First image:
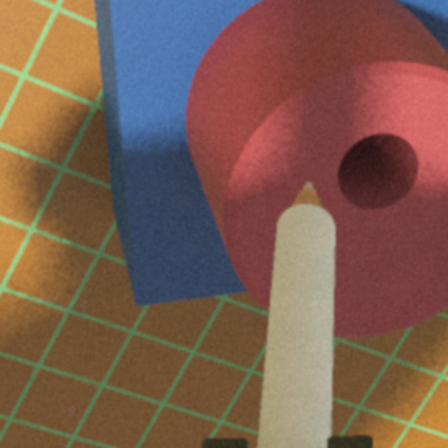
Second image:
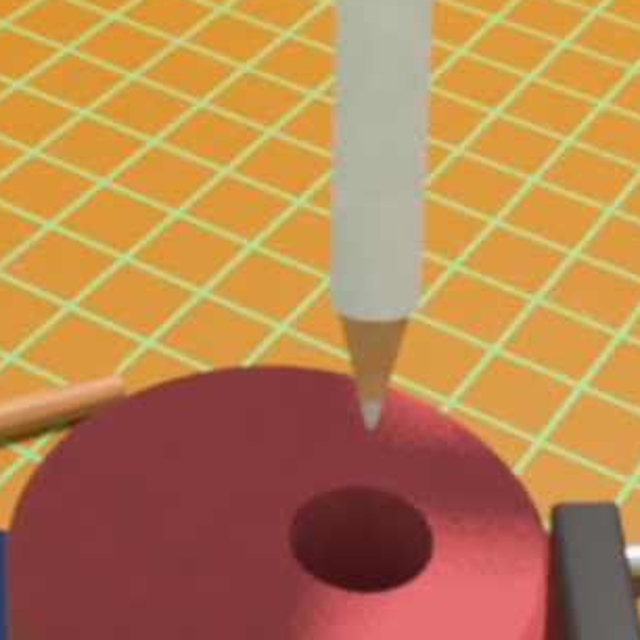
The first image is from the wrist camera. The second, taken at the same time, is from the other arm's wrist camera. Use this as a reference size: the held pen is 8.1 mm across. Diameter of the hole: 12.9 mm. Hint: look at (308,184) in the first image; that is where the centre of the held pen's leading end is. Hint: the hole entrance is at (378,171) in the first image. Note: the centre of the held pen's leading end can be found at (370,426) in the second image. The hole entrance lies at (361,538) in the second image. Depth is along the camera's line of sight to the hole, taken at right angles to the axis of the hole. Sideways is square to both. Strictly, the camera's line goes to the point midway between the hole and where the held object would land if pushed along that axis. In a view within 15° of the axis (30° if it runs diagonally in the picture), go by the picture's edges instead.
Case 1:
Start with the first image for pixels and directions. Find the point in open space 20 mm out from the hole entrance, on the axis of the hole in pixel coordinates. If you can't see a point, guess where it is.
(418,234)
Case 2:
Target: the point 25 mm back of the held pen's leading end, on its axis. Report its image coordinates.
(303,278)
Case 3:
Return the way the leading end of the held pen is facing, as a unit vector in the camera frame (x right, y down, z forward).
[-0.01, -0.55, 0.84]
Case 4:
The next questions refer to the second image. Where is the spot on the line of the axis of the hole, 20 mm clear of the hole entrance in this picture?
(382,368)
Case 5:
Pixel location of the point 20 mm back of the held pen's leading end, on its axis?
(376,224)
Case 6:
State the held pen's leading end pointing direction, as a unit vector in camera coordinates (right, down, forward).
[-0.02, 0.92, 0.38]
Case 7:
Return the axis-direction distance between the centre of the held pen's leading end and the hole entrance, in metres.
0.0027
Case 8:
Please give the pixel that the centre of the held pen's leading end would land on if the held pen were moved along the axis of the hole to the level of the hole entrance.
(368,447)
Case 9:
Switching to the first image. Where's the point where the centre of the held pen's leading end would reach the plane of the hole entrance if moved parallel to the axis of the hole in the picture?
(304,176)
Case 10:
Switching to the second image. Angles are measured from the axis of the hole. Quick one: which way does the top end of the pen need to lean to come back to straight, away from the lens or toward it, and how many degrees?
Toward the lens, 14.8°
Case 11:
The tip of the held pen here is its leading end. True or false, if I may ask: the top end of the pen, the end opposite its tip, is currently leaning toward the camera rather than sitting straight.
False
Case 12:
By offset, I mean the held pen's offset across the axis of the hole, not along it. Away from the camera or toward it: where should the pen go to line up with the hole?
Toward it
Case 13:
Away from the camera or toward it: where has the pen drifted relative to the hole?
Away from it
